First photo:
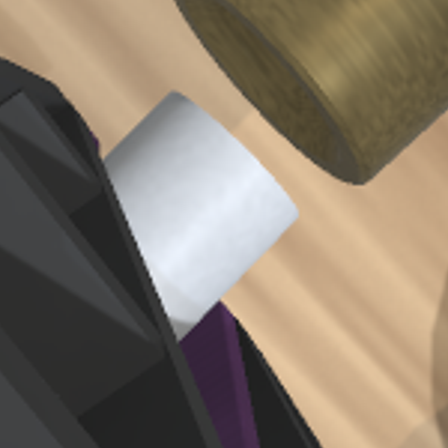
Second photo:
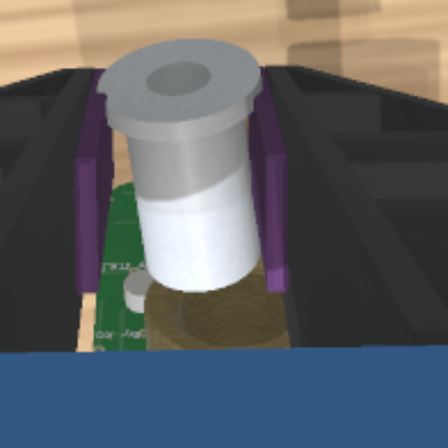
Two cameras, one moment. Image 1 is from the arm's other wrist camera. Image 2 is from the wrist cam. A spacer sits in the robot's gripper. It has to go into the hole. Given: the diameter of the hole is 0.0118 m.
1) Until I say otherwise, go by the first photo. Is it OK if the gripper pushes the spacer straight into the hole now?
No. Swing the spacer's rear end 4° up in the image, pivoting on its tip. Move the spacer 0.3 cm up in the image and 0.3 cm towards the camera. Then push it straight in.
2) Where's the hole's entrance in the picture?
(260, 76)
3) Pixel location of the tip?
(234, 154)
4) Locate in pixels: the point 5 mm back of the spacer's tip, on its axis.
(178, 210)
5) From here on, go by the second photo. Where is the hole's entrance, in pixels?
(237, 298)
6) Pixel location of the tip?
(203, 255)
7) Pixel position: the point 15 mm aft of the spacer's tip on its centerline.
(185, 126)
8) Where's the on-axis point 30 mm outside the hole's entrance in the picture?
(224, 30)
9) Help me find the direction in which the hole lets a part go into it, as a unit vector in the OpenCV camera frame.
[0.05, 0.91, 0.41]
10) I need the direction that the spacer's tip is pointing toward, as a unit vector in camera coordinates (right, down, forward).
[0.12, 0.90, 0.41]
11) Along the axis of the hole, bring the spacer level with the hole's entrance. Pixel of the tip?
(205, 288)
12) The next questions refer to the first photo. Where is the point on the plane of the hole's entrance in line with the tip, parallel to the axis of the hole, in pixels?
(281, 111)
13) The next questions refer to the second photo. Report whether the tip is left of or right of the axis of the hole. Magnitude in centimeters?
0.3 cm left
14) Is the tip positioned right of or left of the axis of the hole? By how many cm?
0.3 cm left
